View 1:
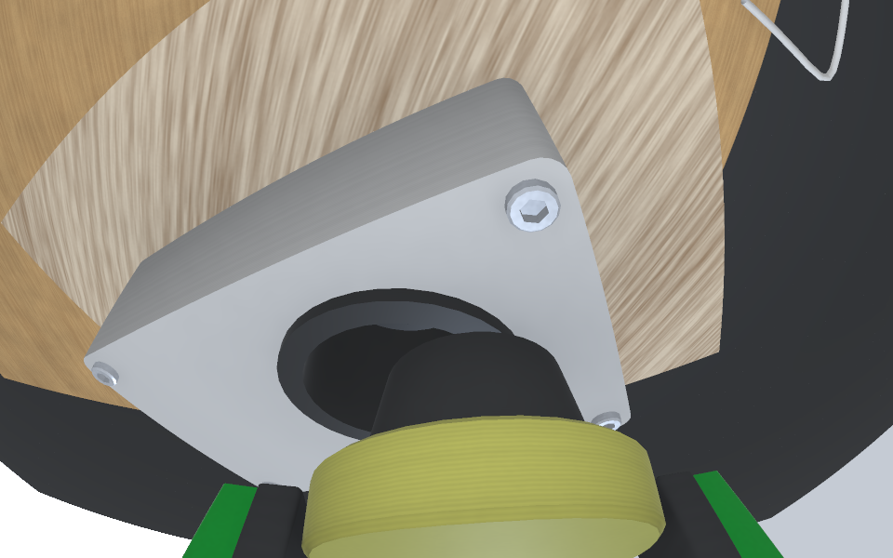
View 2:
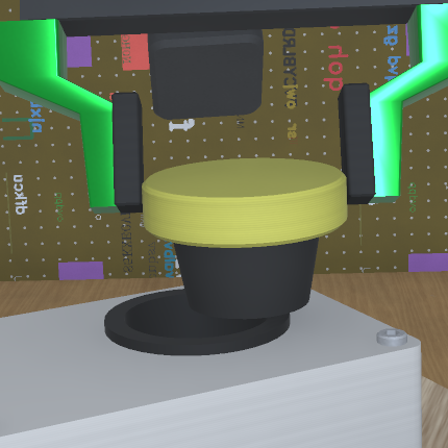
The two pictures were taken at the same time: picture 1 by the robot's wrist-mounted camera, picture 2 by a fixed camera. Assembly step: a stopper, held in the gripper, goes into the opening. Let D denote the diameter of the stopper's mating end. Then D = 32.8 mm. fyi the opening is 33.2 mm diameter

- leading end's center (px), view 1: (474,388)
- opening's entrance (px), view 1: (401,389)
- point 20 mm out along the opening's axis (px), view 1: (396,503)
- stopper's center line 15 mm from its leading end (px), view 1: (480,474)
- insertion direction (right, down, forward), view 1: [-0.02, -0.67, 0.74]
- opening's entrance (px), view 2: (196,314)
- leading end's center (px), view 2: (248,300)
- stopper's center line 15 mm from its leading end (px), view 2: (245,236)
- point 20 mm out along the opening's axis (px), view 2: (193,228)
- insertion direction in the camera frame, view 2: [0.04, 0.98, 0.18]
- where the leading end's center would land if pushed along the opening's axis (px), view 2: (248,308)
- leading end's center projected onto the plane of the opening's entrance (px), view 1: (474,379)
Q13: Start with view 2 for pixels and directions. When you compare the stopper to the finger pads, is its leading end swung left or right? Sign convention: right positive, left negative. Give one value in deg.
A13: 0
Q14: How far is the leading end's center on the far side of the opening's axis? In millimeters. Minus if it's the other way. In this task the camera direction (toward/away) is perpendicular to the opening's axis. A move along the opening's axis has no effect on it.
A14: 3.2
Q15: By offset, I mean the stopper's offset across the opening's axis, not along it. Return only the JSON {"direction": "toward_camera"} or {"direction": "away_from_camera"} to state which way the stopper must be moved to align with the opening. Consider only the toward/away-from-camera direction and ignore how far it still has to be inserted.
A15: {"direction": "toward_camera"}
